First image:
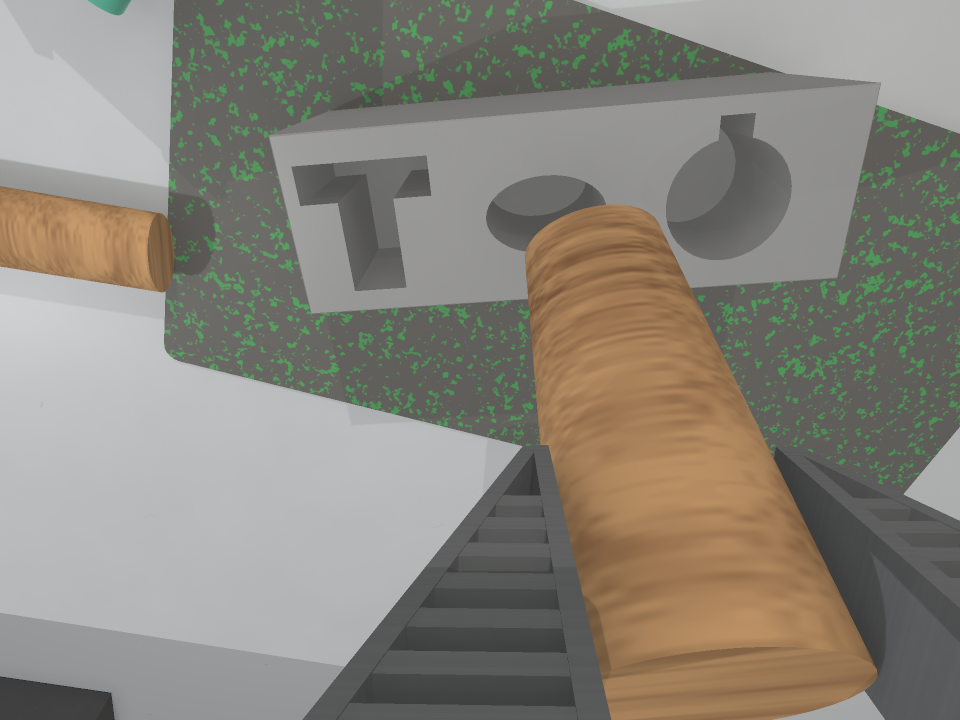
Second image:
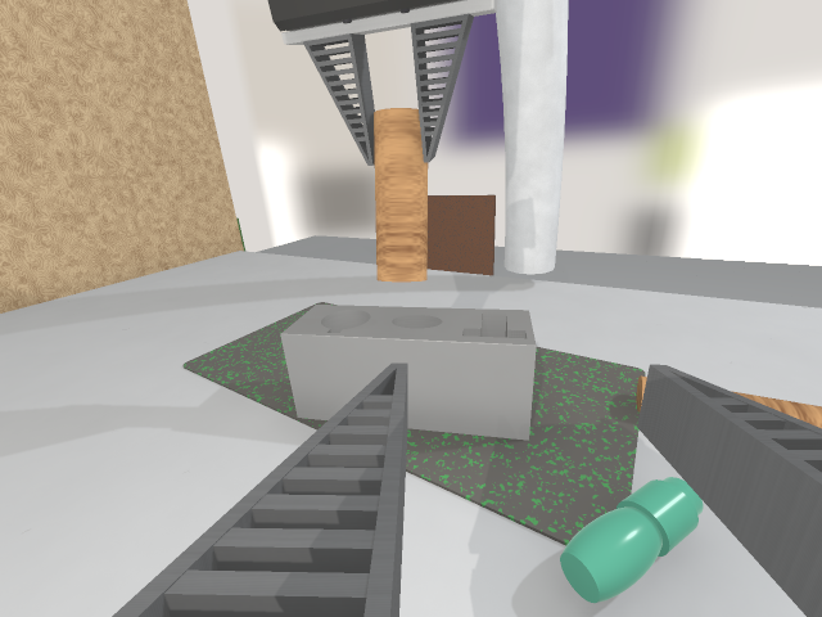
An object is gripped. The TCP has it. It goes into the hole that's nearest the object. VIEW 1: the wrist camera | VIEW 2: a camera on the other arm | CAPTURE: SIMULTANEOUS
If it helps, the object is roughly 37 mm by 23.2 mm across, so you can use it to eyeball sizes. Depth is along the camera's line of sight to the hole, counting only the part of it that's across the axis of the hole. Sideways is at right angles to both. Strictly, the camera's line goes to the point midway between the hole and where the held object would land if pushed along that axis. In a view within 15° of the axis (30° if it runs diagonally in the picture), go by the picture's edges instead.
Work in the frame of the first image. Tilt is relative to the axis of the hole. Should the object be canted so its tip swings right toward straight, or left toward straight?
Left

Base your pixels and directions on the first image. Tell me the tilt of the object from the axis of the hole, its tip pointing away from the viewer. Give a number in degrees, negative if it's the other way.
-10

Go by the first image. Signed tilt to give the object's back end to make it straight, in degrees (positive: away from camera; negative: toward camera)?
-10°

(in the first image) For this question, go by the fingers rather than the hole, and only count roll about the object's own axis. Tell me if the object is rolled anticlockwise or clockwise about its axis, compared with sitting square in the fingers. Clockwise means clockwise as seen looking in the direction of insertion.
anticlockwise

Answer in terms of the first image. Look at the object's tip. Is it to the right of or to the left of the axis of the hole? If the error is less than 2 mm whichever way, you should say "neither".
right

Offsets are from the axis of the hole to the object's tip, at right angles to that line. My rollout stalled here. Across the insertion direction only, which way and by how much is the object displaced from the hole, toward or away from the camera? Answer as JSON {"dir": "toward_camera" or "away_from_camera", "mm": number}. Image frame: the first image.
{"dir": "away_from_camera", "mm": 4.3}

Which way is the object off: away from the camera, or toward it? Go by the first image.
away

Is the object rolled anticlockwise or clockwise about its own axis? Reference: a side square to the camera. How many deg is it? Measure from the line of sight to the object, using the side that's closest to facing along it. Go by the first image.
clockwise, 3°
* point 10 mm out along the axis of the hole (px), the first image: (548, 223)
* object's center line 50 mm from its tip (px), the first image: (623, 364)
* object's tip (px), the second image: (402, 279)
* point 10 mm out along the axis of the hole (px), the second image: (416, 309)
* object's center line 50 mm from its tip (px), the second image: (401, 209)
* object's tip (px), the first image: (591, 246)
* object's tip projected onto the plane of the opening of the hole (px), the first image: (576, 216)
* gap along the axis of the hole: 32.5 mm

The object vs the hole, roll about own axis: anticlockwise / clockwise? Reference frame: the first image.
anticlockwise
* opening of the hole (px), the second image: (416, 321)
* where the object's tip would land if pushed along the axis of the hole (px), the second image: (404, 320)
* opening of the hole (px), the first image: (546, 215)

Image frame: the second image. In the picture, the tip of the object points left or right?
left
